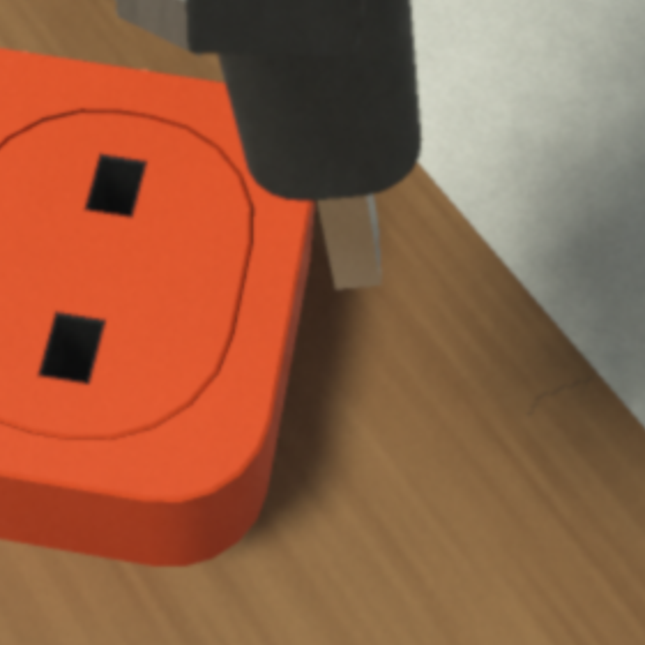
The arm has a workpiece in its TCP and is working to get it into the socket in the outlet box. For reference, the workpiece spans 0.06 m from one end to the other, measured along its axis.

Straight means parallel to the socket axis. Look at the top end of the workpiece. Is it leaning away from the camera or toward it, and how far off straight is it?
Away from the camera, 3 degrees

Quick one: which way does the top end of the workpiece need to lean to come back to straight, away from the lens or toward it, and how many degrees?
Toward the lens, 3°

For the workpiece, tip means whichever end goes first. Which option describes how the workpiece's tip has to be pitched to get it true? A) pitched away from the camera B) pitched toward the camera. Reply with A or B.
A

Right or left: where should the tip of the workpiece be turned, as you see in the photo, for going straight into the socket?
left

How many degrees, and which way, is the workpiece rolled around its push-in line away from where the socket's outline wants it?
10° counterclockwise.

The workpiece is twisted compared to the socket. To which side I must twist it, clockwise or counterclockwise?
Clockwise

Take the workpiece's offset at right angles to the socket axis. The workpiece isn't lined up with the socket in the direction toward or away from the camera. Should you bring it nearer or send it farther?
Farther

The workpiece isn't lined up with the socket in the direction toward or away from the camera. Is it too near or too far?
Too near

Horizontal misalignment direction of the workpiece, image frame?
right

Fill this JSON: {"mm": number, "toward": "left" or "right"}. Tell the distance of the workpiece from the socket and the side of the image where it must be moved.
{"mm": 27, "toward": "left"}
